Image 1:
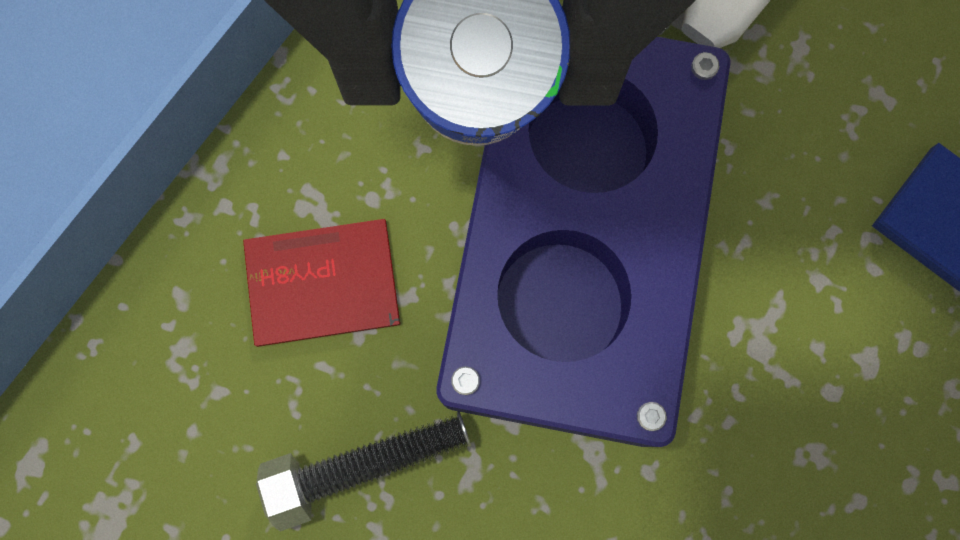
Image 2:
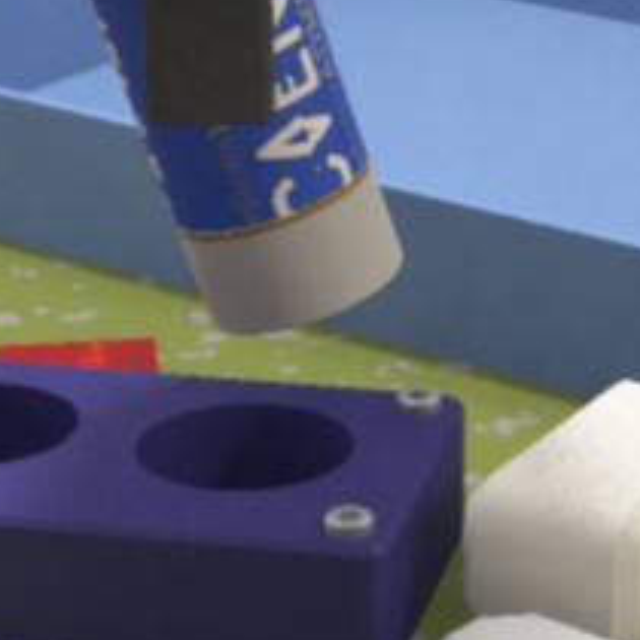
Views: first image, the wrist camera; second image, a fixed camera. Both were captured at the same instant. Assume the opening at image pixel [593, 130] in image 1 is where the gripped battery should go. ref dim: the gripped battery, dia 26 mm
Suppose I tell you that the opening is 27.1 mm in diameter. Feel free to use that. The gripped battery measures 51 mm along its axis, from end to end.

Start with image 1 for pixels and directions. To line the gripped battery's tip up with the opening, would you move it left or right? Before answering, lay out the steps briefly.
Bottom at [476, 79], opening at [593, 130]
Gap along the axis ≈ 11.3 mm
Pushed straight in, it lands at [476, 100]
Its miss has a component of 120.1 px left
Scale that way ≈ 4.76 px/mm
Offset = 120.1 / 4.76 = 25.2 mm
Answer: Right
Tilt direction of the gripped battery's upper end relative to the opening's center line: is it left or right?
Right
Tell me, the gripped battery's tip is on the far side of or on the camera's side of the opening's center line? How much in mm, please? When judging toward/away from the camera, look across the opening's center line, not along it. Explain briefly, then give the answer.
Image 1: bottom at [476, 79], opening at [593, 130]
Image 2: bottom at [307, 289], opening at [245, 446]
Let g be the gap along the axis, d the offset away from image 1's camera, and s the offset to the right in image 1
s ≈ -25.2 mm
In image 1 it looks 2.0 mm out along the axis: 0.36 g + 0.92 d + 0.17 s = 2.0
In image 2 it looks 19.9 mm out along the axis: 0.92 g - 0.1 d - 0.39 s = 19.9
Solving: g = 11.2 mm, d = 2.4 mm
Answer: 2.4 mm to the far side
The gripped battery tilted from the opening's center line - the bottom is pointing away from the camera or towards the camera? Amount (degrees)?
17° away
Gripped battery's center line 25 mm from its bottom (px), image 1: [478, 65]
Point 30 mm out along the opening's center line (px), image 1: [613, 72]
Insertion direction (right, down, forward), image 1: [0.00, 0.19, 0.98]
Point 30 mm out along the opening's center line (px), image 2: [236, 215]
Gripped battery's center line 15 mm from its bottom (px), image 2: [269, 184]
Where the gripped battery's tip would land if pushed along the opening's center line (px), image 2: [309, 370]
